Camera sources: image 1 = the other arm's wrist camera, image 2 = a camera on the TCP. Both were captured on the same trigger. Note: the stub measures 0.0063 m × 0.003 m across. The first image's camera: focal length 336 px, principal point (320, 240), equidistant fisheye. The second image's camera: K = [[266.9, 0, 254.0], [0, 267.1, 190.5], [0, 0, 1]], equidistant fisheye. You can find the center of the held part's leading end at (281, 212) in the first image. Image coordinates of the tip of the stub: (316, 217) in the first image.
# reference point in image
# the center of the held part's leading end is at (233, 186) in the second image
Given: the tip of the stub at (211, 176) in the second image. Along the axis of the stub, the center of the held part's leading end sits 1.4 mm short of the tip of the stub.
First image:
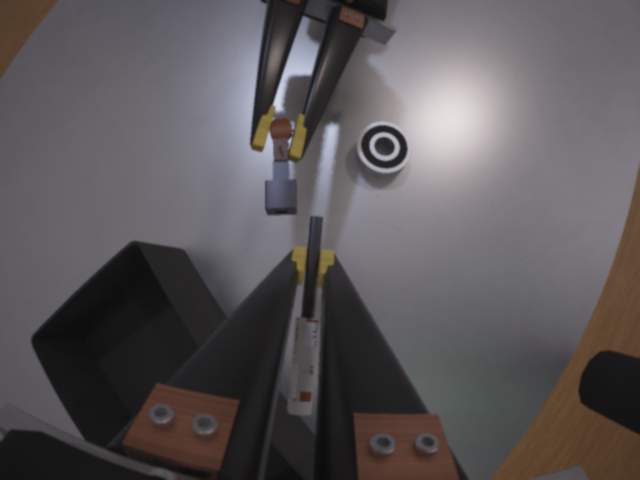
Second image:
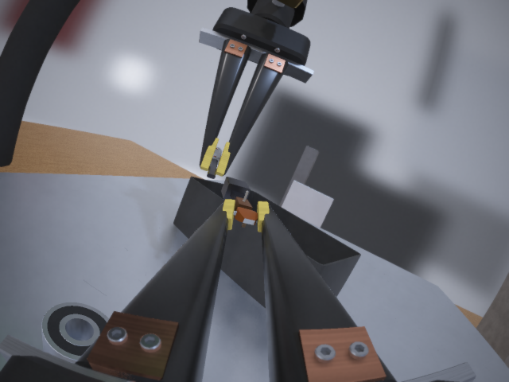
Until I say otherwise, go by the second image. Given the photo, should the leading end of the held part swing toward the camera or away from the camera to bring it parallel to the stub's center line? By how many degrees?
Away, 1°
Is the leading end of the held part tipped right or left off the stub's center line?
Left
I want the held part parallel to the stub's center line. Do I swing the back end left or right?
Left
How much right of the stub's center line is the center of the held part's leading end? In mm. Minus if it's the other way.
16
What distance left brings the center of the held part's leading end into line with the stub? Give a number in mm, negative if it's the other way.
16
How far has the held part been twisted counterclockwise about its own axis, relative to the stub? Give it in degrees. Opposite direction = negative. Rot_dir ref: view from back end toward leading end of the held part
-1
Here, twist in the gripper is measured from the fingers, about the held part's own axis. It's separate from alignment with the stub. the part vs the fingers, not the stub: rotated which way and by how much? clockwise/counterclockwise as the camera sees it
clockwise, 17°
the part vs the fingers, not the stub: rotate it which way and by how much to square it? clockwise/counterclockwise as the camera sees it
counterclockwise, 17°
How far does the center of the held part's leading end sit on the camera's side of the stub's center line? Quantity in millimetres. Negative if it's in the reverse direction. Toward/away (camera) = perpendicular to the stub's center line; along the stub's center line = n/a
-6
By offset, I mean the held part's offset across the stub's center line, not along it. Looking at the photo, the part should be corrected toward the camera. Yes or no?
Yes
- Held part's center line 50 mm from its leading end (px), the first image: (280, 124)
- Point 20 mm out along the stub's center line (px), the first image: (320, 179)
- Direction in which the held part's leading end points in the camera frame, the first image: [0.05, 0.98, -0.20]
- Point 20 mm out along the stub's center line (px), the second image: (209, 185)
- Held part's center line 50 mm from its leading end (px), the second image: (247, 218)
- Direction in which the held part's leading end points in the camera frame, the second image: [-0.22, -0.36, 0.91]
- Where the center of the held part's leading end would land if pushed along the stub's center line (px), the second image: (233, 186)
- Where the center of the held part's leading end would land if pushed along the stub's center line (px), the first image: (281, 214)
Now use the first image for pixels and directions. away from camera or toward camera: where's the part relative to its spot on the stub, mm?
away from camera, 2 mm
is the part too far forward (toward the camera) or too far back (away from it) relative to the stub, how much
too far back, 2 mm
